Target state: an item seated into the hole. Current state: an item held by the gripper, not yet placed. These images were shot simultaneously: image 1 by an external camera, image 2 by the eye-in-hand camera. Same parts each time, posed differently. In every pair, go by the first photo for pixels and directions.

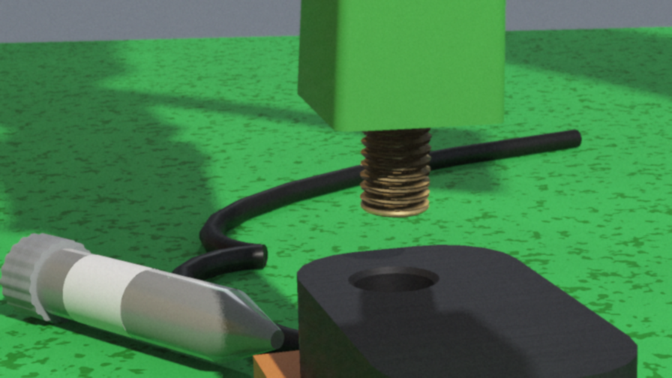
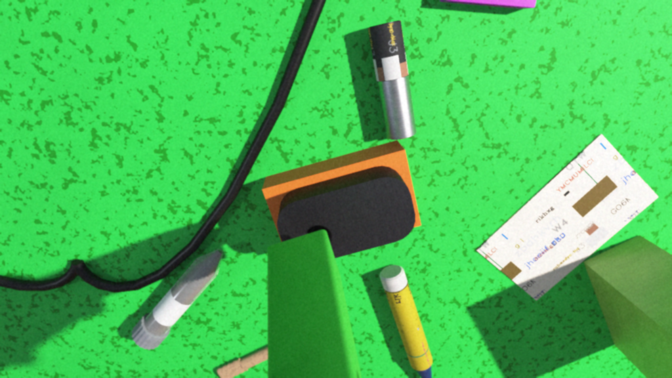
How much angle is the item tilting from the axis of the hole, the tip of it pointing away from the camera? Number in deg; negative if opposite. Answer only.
+4

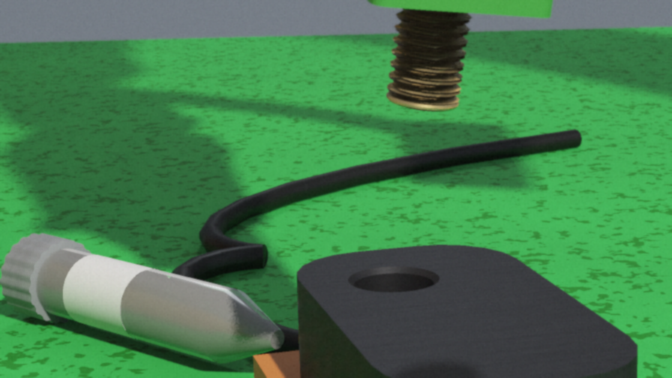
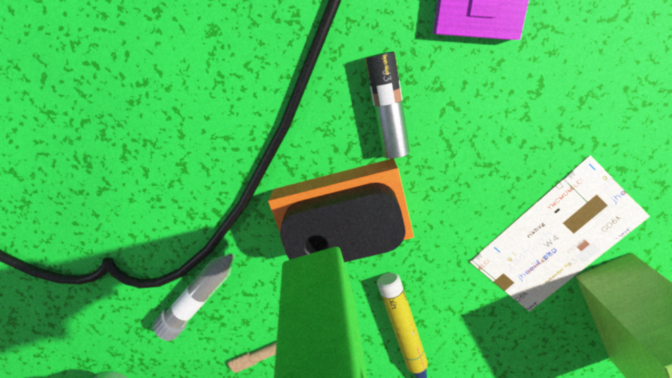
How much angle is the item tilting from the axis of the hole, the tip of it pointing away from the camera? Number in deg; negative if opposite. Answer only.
+4

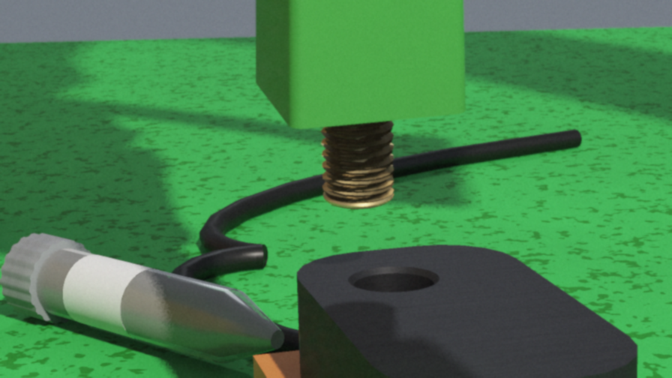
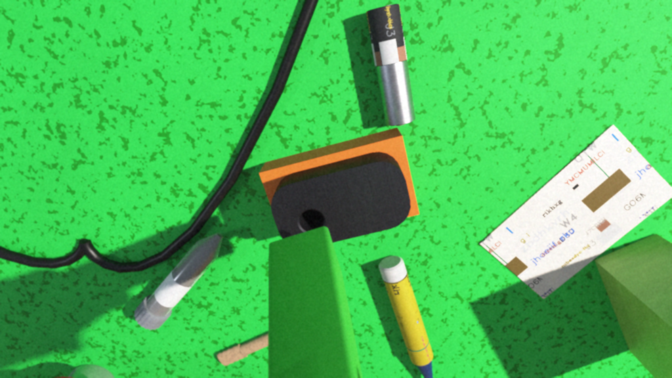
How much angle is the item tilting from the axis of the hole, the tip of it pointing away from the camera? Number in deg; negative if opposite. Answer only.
+8

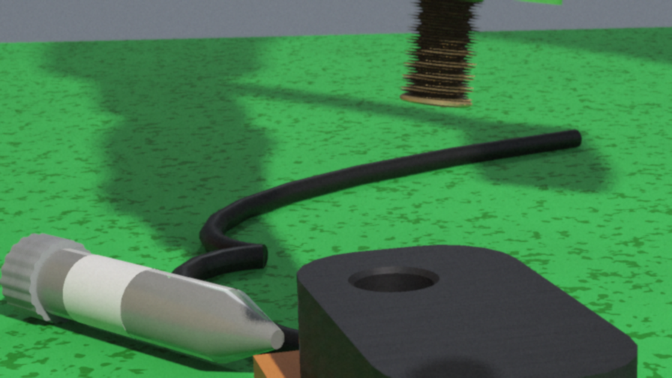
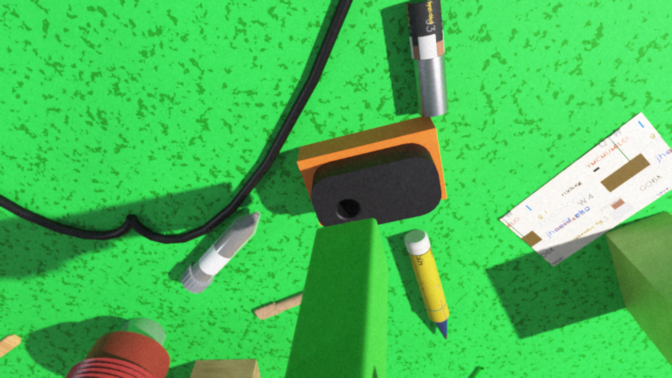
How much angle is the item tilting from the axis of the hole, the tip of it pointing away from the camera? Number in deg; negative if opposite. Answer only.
-5

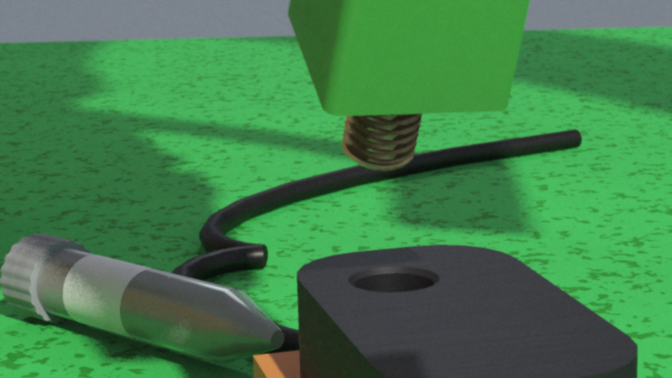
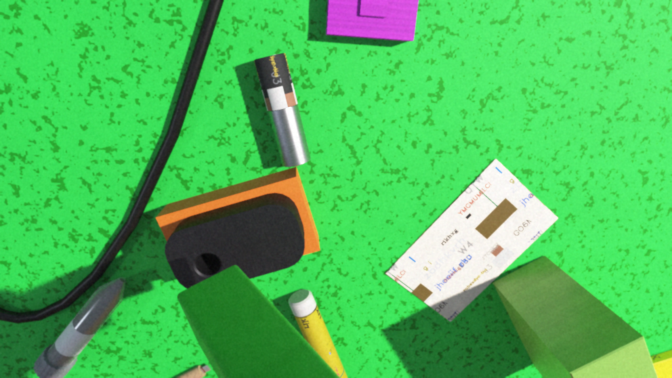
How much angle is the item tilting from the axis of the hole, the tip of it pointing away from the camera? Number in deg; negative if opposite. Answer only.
+26
